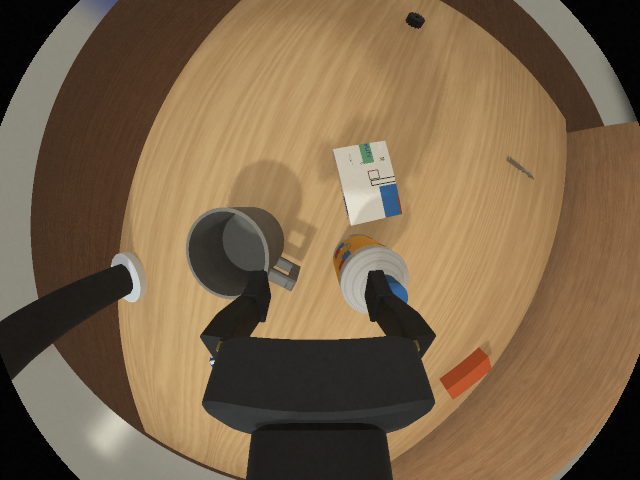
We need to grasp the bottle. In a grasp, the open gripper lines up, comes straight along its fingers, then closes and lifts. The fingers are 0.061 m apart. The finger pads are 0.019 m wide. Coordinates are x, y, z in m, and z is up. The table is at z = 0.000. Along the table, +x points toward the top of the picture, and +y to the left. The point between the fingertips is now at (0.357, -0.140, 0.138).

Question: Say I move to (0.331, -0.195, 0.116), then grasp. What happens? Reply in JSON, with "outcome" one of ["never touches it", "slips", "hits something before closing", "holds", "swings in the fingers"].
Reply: {"outcome": "holds"}

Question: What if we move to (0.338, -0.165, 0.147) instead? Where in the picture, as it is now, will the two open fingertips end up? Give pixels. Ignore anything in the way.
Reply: (309, 318) and (403, 314)

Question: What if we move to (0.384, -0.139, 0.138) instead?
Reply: (266, 242) and (367, 241)

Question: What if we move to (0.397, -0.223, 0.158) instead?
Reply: (416, 224) and (493, 226)

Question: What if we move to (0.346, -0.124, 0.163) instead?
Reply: (234, 317) and (345, 321)

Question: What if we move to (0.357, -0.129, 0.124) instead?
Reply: (258, 277) and (346, 277)

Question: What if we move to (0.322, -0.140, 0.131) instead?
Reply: (275, 326) and (360, 326)

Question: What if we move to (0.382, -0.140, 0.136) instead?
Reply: (269, 246) and (368, 245)

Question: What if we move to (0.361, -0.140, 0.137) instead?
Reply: (269, 279) and (366, 279)
